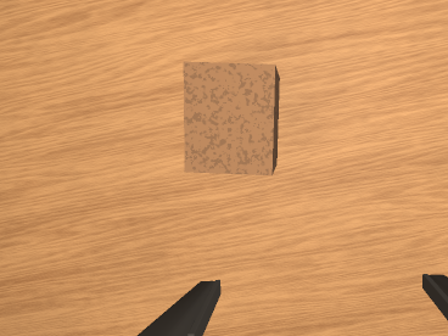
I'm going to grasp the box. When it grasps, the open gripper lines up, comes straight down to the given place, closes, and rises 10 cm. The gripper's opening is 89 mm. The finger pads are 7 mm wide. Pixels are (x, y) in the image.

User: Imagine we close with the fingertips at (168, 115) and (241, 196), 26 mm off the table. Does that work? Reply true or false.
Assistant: false
